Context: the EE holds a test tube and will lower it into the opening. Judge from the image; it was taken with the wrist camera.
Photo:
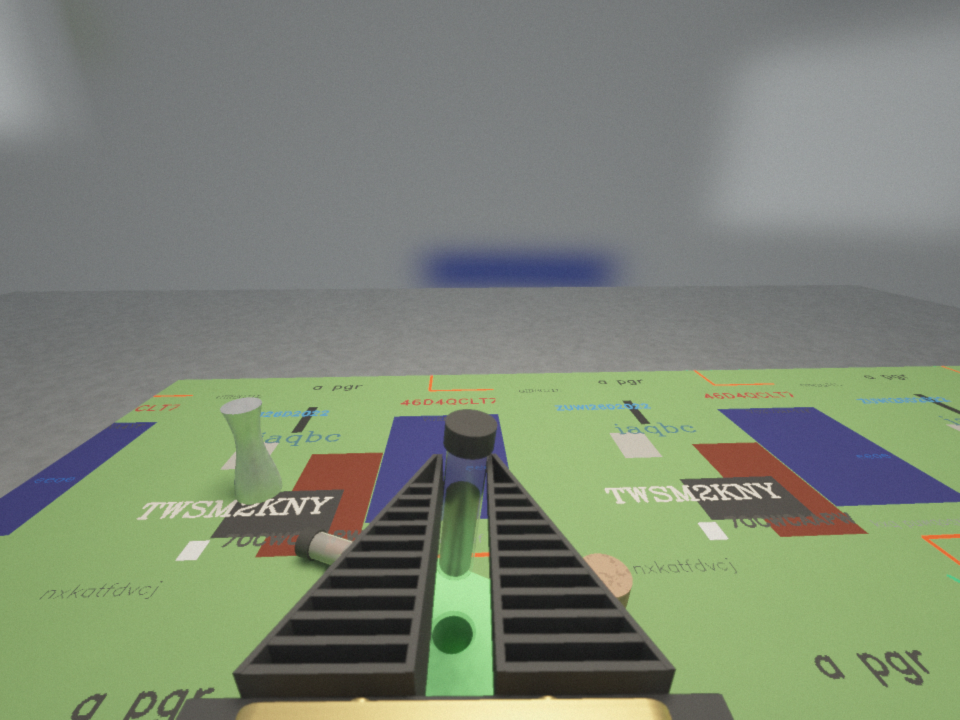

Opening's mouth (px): (452, 631)
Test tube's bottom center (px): (454, 566)
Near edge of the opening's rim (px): (452, 651)
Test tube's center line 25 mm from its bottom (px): (460, 517)
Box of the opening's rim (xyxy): [432, 613, 472, 651]
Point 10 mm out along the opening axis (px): (452, 614)
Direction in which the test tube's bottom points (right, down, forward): [-0.11, 0.92, 0.38]
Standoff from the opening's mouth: 34 mm
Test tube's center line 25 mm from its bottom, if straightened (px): (453, 516)
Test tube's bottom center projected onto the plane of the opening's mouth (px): (455, 626)

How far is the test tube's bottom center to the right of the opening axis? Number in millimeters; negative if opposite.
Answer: 1

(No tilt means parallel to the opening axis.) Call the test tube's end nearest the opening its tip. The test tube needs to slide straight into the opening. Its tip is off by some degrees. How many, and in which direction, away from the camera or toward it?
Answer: 2 degrees, away from the camera.

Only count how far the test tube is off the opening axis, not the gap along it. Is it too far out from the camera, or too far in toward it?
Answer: Too far out from the camera, 2 mm.

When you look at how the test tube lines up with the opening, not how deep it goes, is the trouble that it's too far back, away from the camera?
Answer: Yes
